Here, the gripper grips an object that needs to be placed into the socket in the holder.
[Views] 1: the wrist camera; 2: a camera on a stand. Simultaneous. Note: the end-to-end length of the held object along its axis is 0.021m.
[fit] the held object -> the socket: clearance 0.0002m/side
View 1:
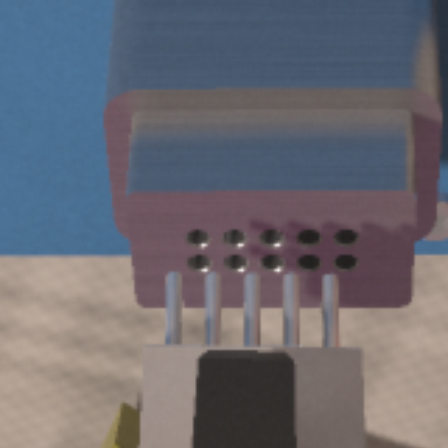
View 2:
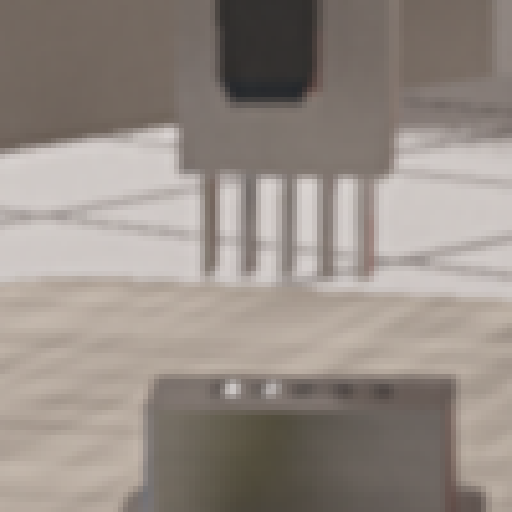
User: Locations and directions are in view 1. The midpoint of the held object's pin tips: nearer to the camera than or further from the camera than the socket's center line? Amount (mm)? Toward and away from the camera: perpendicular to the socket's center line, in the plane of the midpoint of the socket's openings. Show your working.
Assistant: View 1: tip at (252, 289), socket at (272, 251)
View 2: tip at (287, 274), socket at (302, 390)
Let g be the gap along the axis, d the offset away from view 1's camera, and s the offset to the right in view 1
s ≈ -1.3 mm
In view 1 it looks 2.6 mm out along the axis: 0.74 g + 0.68 d = 2.6
In view 2 it looks 7.5 mm out along the axis: 0.98 g - 0.19 d - 0.02 s = 7.5
Solving: g = 6.9 mm, d = -3.7 mm
Answer: 3.7 mm nearer
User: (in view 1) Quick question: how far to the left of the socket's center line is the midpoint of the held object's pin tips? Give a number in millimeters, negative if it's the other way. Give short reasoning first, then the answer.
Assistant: Tip at (252, 289), socket at (272, 251)
Gap along the axis ≈ 6.9 mm
Pushed straight in, it lands at (254, 213)
Its miss has a component of 18.7 px to the left
Scale that way ≈ 14.63 px/mm
Offset = 18.7 / 14.63 = 1.3 mm
Answer: +1.3
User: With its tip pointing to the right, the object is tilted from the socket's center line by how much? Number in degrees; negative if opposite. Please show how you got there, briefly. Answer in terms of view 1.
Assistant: Tip at (252, 289)
10 mm back along its center line: (251, 412)
If it were straight, that would be at (249, 409)
The difference has a component of 2.6 px to the right
At about 15.92 px/mm, that's 2.6 / 15.92 = 0.2 mm
Its tail end leans asin(0.2 / 10) = 1° that way, so its tip points to the left
Answer: -1
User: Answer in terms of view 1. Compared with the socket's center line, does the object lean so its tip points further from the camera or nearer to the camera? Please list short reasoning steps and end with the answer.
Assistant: If it were straight, the object would be seen about 49° from end-on
It's seen about 51° from end-on
Its tail end leans 51 - 49 = 2° further from the camera, so its tip points nearer to the camera
Answer: nearer
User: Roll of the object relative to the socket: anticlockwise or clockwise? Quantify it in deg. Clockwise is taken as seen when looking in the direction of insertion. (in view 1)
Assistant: 3° clockwise
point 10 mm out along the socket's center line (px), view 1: (270, 362)
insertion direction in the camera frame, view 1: [0.03, -0.76, 0.65]
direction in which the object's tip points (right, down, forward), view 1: [0.01, -0.79, 0.62]
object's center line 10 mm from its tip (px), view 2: (288, 122)
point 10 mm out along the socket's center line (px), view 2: (301, 236)
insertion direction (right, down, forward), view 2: [0.00, 0.99, 0.16]
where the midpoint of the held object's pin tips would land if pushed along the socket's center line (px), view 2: (288, 379)
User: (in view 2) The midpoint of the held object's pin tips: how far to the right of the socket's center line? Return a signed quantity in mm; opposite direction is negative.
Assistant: -0.9
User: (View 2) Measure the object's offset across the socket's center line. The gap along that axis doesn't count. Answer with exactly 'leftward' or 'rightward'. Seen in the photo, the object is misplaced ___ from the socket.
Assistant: leftward
